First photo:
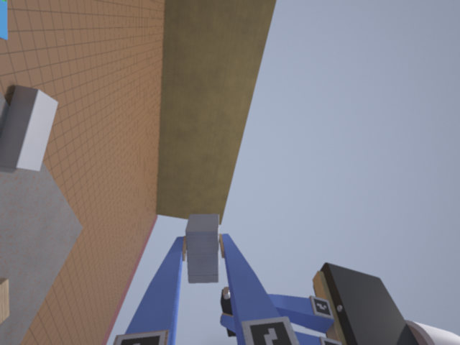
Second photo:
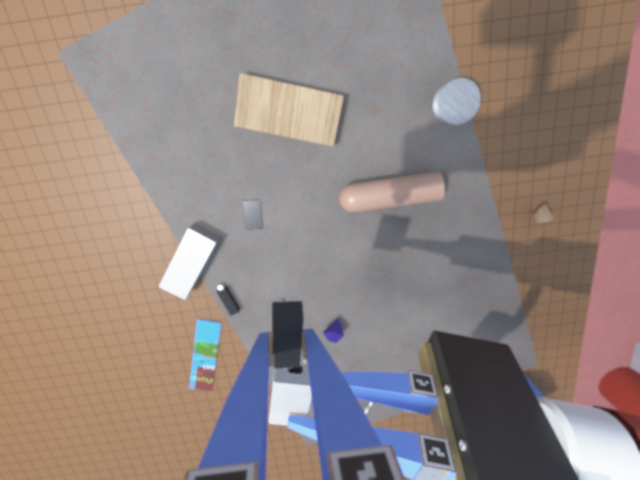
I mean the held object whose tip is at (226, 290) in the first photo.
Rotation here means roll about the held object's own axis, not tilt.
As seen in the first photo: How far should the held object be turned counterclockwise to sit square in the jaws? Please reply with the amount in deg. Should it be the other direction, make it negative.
-1
